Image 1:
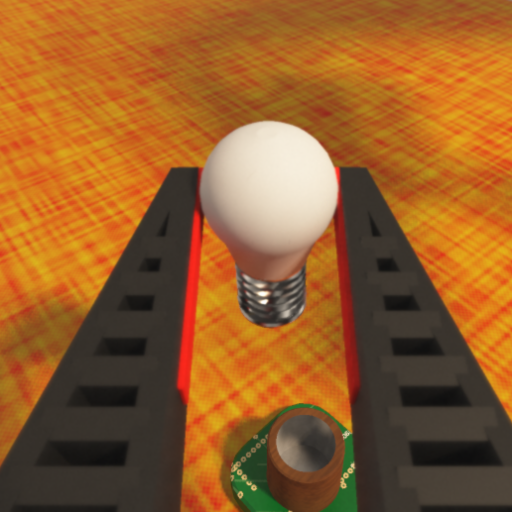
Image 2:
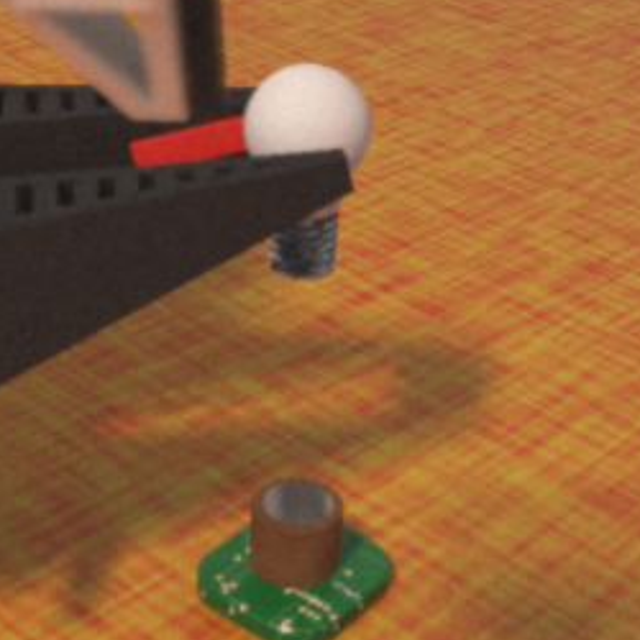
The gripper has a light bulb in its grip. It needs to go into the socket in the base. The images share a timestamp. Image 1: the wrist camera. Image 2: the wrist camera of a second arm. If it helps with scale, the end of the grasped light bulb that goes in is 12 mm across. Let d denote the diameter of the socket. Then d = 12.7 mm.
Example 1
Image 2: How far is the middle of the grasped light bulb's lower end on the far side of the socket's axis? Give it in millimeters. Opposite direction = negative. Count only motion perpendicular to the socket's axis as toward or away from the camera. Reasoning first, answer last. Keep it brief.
Image 2: leading end at (302, 266), socket at (298, 503)
Image 1: leading end at (272, 302), socket at (306, 442)
Let g be the gap along the axis, d the offset away from image 2's camera, and s the offset to the right in image 2
s ≈ -2.1 mm
In image 2 it looks 40.1 mm out along the axis: 0.8 g + 0.6 d = 40.1
In image 1 it looks -7.7 mm across the axis (right is positive): -1.0 d + 0.04 s = -7.7
Solving: g = 44.4 mm, d = 7.6 mm
Final answer: +7.6

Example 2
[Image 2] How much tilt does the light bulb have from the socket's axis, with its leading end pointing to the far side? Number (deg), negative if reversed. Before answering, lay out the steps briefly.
If it were straight, the light bulb would be seen about 62° from end-on
It's seen about 64° from end-on
Its top leans 64 - 62 = 2° to the far side, so its leading end points to the near side
Final answer: -2
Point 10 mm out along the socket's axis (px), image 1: (308, 414)
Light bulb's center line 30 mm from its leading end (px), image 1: (268, 163)
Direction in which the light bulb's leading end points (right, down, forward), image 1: [0.02, 0.83, 0.55]
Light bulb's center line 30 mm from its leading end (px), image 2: (309, 99)
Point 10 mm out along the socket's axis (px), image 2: (301, 457)
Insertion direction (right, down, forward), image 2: [-0.08, 0.86, 0.50]
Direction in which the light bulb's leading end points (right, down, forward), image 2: [-0.06, 0.88, 0.48]
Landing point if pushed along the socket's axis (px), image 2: (288, 477)
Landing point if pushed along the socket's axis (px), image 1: (269, 445)

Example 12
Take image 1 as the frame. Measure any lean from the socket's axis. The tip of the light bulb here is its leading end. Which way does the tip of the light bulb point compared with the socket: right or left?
Right

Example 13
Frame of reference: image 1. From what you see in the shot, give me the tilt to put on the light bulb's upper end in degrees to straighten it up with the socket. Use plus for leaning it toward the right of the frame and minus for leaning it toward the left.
2°
